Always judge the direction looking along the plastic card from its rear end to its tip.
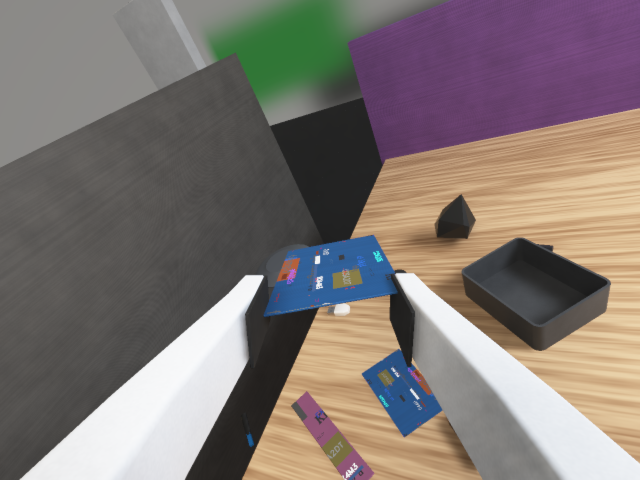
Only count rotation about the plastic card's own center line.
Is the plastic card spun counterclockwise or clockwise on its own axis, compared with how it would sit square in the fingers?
Counterclockwise

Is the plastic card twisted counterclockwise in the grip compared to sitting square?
Yes
